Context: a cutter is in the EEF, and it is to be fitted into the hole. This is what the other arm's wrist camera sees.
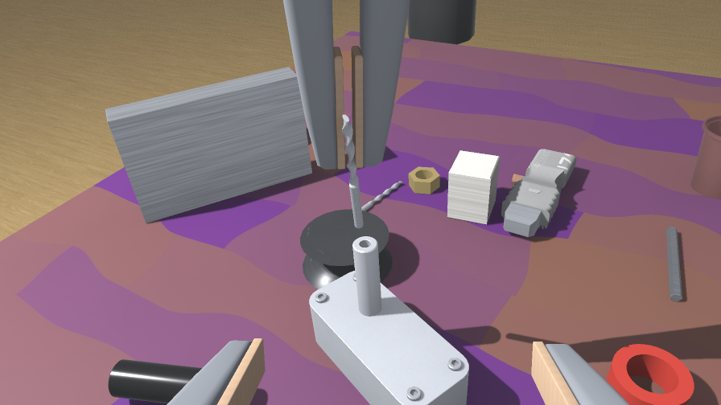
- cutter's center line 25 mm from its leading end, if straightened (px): [353, 164]
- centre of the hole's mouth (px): [365, 243]
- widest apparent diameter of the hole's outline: 12 px
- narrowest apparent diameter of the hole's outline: 7 px
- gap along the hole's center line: 9.8 mm
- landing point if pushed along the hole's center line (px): [360, 246]
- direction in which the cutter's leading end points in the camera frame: [0.06, 0.58, 0.81]

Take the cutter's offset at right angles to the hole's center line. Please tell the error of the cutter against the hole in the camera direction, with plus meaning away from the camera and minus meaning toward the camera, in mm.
-1.5 mm
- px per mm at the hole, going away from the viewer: 1.8

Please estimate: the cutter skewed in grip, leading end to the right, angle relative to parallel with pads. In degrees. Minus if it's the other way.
5.9
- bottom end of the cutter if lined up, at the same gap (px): [363, 222]

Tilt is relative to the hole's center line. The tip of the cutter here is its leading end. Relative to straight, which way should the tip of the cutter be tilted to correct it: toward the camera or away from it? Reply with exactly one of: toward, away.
toward
